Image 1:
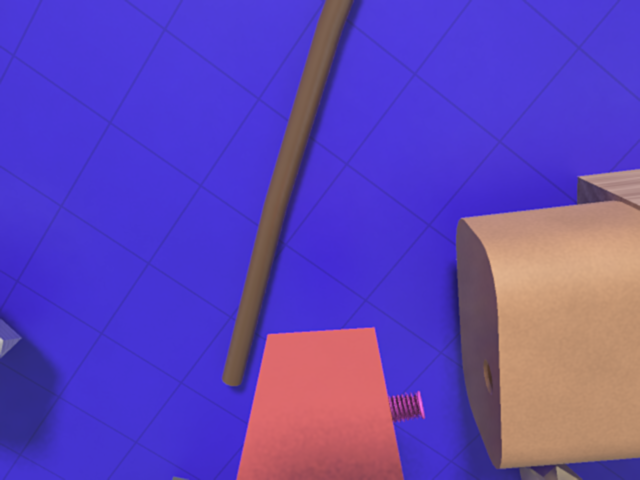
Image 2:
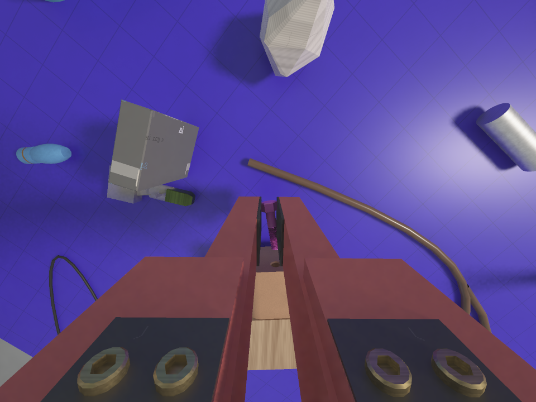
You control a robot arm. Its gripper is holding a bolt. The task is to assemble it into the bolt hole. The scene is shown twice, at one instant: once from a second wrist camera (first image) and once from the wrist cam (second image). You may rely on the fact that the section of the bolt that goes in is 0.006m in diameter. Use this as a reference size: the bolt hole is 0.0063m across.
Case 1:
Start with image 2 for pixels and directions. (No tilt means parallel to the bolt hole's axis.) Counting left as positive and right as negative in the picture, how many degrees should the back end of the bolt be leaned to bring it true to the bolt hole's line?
-7°

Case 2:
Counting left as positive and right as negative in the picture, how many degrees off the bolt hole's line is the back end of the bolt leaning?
7°

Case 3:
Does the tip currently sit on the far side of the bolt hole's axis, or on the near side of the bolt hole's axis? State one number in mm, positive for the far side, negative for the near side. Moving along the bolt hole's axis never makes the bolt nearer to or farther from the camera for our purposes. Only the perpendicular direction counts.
-8

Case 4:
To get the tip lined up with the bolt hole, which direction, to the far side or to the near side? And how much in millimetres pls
far side, 8 mm

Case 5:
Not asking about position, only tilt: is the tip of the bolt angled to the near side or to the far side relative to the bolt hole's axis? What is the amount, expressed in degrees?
near side, 3°

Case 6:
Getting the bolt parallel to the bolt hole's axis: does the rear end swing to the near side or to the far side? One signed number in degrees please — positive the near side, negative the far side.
3
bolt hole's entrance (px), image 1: (488, 376)
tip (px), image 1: (422, 404)
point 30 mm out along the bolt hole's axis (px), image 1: (356, 388)
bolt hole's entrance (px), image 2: (275, 264)
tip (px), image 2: (275, 248)
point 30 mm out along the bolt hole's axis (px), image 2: (274, 223)
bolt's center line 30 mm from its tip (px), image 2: (268, 203)
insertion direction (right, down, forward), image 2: [0.04, 0.97, 0.22]
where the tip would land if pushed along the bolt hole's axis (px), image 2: (276, 270)
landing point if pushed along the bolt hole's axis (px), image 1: (498, 397)

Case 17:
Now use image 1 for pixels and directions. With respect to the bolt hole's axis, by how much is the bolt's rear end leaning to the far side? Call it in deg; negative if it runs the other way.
6

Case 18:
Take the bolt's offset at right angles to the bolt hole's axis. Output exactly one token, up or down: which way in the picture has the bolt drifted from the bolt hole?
down

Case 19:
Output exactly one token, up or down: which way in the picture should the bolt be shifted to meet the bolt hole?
up
